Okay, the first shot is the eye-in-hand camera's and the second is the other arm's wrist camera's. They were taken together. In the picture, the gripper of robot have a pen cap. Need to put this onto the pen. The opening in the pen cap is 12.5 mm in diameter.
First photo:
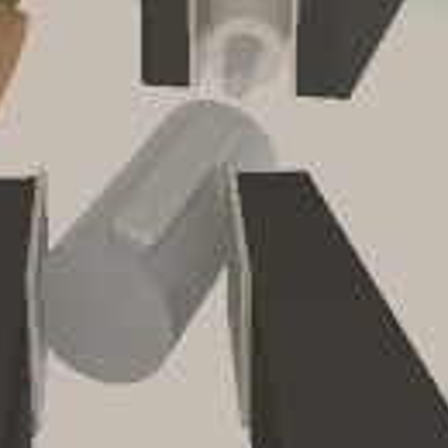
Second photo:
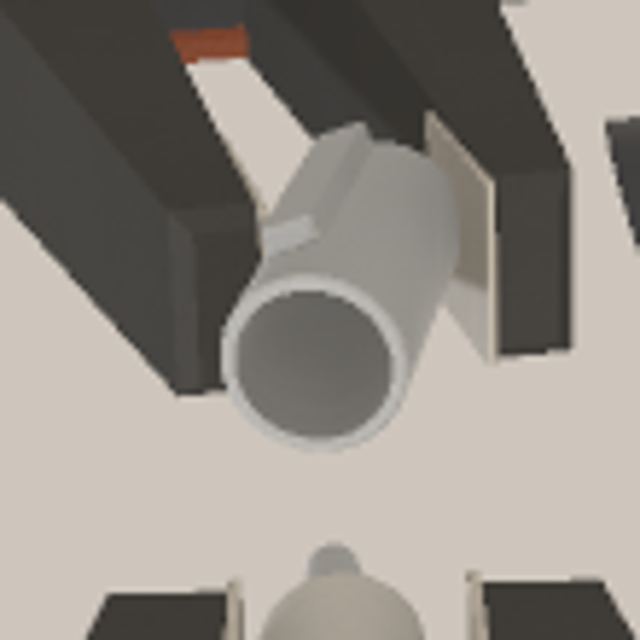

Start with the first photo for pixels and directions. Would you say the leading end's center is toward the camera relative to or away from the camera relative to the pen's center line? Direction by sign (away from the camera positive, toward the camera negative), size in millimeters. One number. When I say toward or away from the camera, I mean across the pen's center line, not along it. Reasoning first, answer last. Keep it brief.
The first photo: leading end at [215, 159], pen at [237, 87]
The second photo: leading end at [313, 365], pen at [333, 567]
Let g be the gap along the axis, d the offset away from the first photo's camera, and s the offset to the right in the first photo
s ≈ -0.6 mm
In the first photo it looks 8.5 mm out along the axis: 0.44 g + 0.9 d = 8.5
In the second photo it looks 15.5 mm out along the axis: 0.47 g - 0.87 d - 0.12 s = 15.5
Solving: g = 26.4 mm, d = -3.5 mm
Answer: -3.5
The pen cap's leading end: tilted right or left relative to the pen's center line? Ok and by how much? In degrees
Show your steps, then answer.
Leading end at [215, 159]
30 mm back along its center line: [110, 300]
If it were straight, that would be at [181, 310]
The difference has a component of 72.3 px left
At about 10.5 px/mm, that's 72.3 / 10.5 = 6.9 mm
Its tail end leans asin(6.9 / 30) = 13° that way, so its leading end points right
Answer: Right, 13 deg
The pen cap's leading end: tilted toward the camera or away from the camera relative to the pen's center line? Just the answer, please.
Toward
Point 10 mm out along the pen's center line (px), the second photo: [325, 501]
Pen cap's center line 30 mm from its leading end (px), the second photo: [378, 231]
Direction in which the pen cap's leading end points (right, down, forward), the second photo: [-0.18, 0.32, -0.93]
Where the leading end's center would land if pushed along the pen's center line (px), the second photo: [330, 521]
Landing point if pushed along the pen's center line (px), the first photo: [237, 62]
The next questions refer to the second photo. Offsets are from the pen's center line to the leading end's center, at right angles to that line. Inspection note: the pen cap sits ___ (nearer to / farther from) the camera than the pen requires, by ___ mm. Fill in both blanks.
Nearer to, 3.5 mm
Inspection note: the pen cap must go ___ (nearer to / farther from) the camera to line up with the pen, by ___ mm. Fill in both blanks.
Farther from, 3.5 mm
